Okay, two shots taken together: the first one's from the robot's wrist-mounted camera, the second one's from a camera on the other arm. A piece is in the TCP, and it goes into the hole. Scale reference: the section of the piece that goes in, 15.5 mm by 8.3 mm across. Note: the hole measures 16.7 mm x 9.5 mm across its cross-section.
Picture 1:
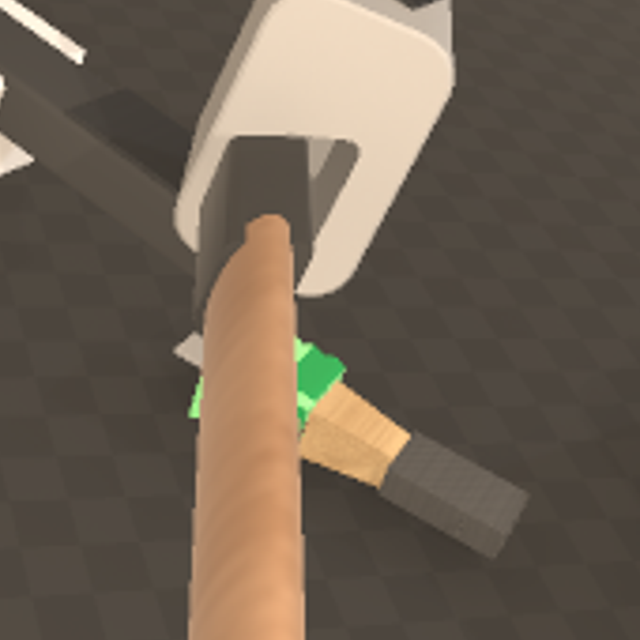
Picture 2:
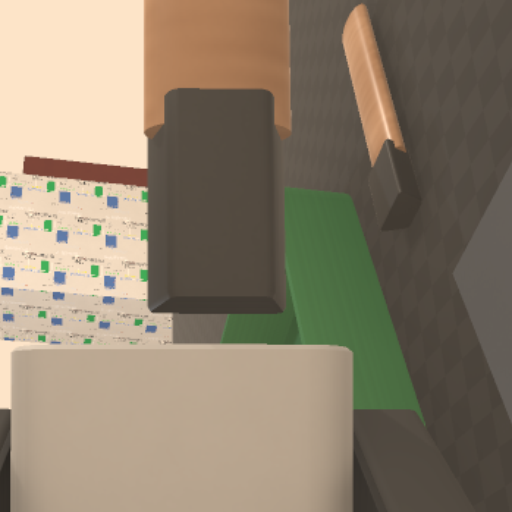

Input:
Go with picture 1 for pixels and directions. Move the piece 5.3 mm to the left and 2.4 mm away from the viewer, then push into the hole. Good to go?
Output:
Not yet. That move goes the wrong way. Swing the piece's back end 5.1° to the left, pivoting on its tip. Move the piece 5.3 mm to the right and 2.4 mm away from the viewer. Then push it straight in.
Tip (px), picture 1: [249, 183]
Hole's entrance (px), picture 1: [296, 189]
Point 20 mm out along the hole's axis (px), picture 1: [283, 282]
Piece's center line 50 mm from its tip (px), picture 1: [246, 483]
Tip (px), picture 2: [219, 305]
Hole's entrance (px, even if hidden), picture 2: [225, 354]
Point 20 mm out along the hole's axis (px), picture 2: [225, 179]
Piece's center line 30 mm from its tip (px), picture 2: [216, 39]
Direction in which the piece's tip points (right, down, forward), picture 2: [0.00, 1.00, -0.10]
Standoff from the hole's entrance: 4.7 mm
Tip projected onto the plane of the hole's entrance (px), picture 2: [219, 349]
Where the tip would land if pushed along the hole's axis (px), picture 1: [253, 163]

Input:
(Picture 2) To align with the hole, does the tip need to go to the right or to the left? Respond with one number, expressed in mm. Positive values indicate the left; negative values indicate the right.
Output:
-0.7
